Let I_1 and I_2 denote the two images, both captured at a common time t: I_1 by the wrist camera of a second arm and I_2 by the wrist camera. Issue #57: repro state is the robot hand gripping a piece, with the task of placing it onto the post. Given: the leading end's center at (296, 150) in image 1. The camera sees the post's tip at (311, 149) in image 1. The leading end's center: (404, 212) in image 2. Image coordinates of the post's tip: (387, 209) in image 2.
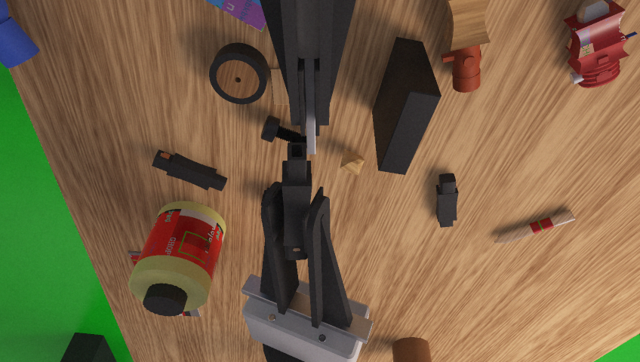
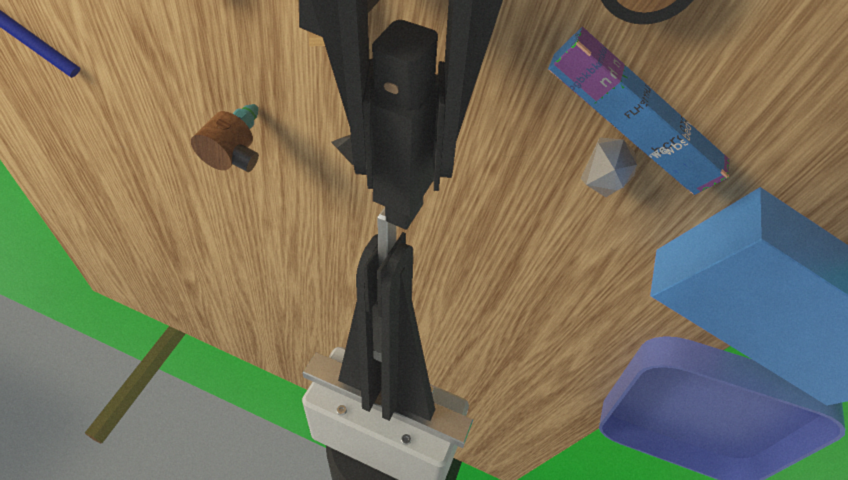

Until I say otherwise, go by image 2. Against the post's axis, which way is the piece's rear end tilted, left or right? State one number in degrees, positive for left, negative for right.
+1.2

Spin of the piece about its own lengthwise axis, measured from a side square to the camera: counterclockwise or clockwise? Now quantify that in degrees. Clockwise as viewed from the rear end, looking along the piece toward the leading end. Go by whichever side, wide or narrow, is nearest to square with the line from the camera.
Clockwise, 27.6 deg

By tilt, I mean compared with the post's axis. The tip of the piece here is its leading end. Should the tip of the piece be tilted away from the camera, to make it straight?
No

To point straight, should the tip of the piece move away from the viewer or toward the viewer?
toward

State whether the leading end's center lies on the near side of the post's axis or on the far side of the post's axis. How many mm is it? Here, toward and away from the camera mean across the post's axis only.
Near side, 2.2 mm

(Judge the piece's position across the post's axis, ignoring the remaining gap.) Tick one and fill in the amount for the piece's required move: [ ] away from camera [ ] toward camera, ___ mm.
Away from camera, 2.2 mm

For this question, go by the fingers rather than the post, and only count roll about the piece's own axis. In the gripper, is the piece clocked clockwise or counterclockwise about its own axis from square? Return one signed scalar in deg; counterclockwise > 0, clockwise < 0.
-25.6

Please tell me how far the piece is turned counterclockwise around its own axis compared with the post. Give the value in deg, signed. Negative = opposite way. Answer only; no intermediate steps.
-2.9
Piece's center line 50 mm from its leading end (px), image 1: (296, 236)
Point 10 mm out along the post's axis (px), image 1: (311, 166)
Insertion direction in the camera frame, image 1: [0.00, -0.66, -0.75]
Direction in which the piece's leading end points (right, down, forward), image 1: [0.04, -0.76, -0.65]
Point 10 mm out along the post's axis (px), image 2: (387, 185)
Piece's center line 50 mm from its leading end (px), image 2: (405, 78)
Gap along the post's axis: 1.0 mm
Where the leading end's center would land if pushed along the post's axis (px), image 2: (404, 215)
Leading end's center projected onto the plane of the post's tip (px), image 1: (296, 148)

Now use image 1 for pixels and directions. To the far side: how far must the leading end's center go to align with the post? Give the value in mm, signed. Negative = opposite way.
-0.5

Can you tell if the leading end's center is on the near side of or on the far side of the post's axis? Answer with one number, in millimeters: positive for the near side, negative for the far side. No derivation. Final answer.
-0.5
